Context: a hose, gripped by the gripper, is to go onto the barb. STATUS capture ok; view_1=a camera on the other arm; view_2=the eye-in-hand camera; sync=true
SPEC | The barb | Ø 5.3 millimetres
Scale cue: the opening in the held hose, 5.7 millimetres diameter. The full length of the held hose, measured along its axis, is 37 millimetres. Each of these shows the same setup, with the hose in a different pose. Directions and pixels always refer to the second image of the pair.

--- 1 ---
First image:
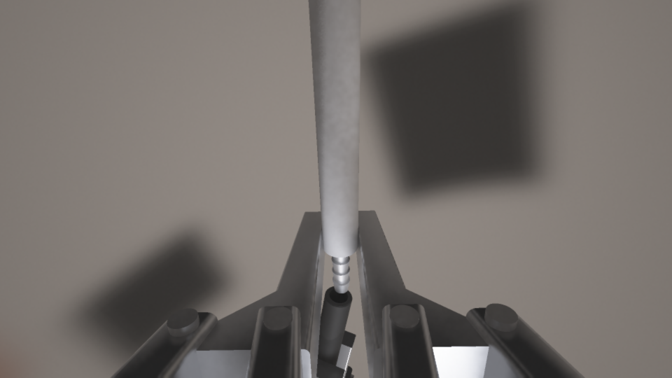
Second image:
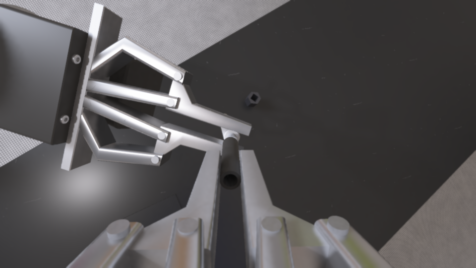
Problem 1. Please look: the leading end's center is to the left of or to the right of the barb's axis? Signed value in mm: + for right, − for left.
-2

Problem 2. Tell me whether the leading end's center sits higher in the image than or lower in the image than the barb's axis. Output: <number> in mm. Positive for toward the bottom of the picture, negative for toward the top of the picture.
0
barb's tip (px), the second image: (234, 143)
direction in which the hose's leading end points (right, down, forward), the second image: [-0.03, -0.34, 0.94]

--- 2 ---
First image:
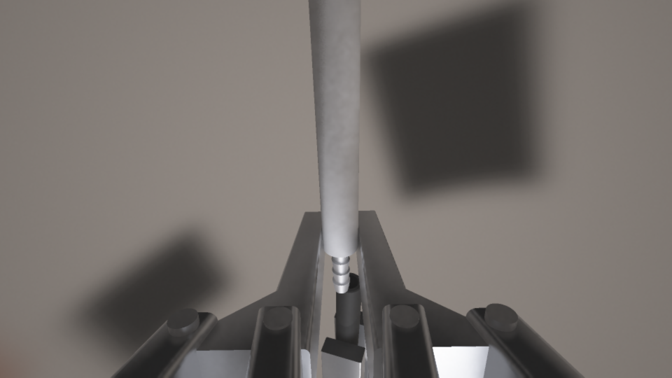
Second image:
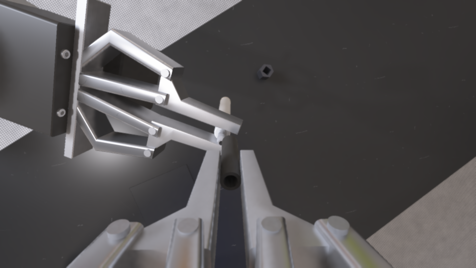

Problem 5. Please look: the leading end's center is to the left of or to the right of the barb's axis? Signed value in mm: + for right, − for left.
+5

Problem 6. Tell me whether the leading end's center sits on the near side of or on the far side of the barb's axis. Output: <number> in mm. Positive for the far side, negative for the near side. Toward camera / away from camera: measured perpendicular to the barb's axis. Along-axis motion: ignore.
-2
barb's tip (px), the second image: (221, 143)
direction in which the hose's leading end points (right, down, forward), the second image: [-0.04, -0.38, 0.92]

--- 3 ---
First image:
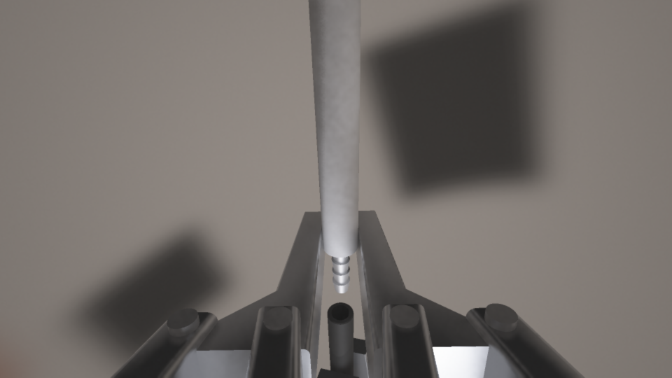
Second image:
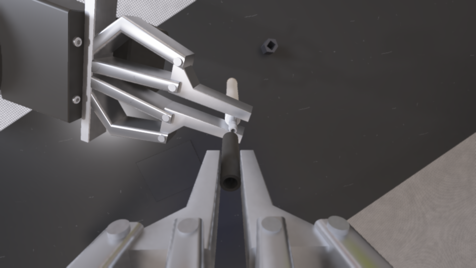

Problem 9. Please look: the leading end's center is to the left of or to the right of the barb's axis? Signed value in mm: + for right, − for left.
-2

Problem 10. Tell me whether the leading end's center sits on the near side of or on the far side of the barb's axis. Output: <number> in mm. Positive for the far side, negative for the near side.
0
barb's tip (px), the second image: (233, 130)
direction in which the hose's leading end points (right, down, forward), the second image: [-0.03, -0.45, 0.89]

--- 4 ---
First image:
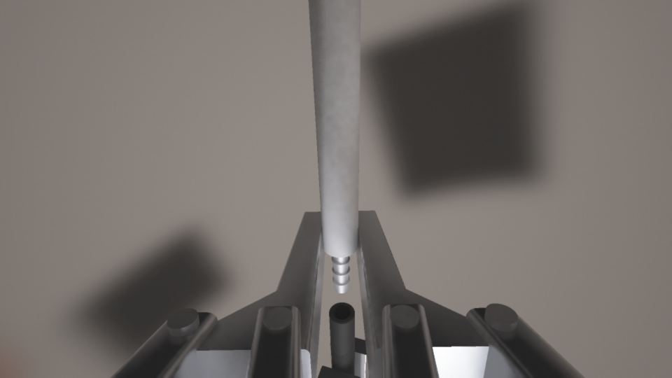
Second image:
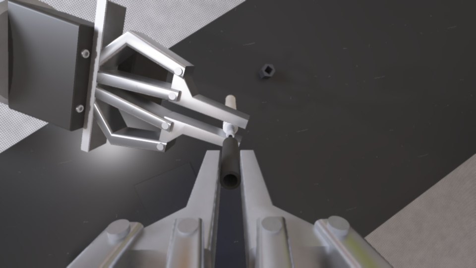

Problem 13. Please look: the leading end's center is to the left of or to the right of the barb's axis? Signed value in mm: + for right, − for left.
0

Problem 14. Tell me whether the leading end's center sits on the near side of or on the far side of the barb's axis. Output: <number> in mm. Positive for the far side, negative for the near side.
0
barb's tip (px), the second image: (230, 136)
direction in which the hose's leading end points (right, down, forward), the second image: [-0.03, -0.34, 0.94]

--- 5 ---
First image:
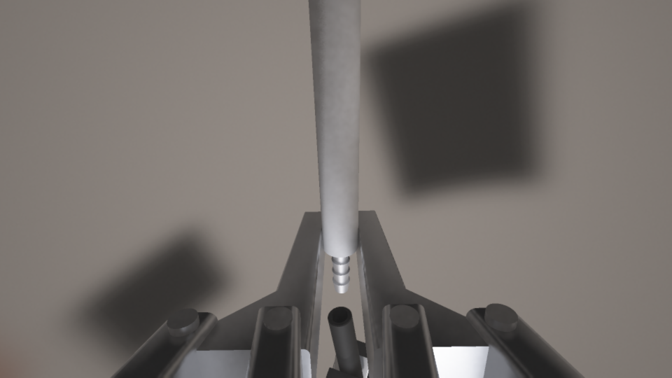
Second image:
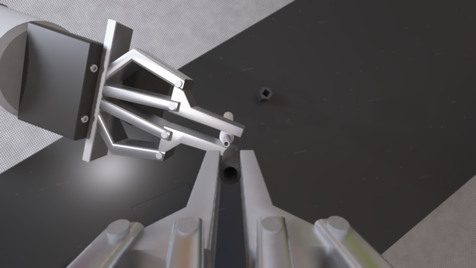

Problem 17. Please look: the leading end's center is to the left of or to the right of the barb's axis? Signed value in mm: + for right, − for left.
+3

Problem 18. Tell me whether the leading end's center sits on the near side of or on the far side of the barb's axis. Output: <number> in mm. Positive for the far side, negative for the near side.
+2
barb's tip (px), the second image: (226, 143)
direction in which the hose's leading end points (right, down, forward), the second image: [-0.03, -0.10, 0.99]

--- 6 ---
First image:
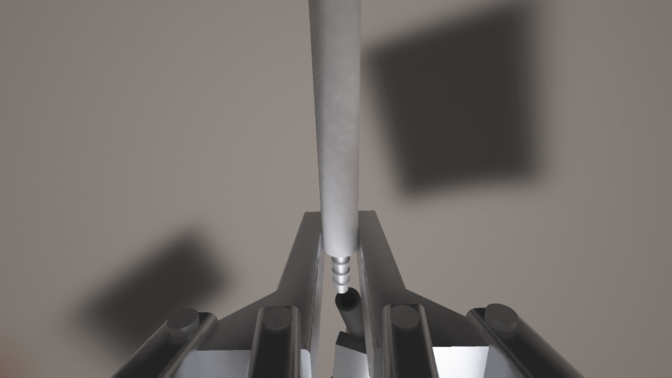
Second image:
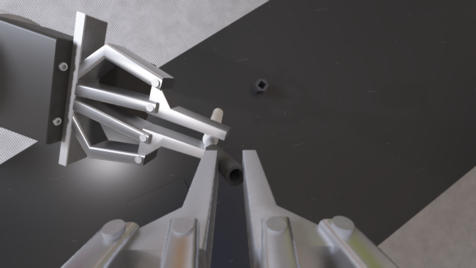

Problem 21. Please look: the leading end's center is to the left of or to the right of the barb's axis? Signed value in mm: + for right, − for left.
+3

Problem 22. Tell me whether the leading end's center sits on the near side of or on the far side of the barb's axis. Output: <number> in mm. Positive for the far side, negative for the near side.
-2
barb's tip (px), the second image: (208, 148)
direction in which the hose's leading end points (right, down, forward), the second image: [-0.35, -0.18, 0.92]
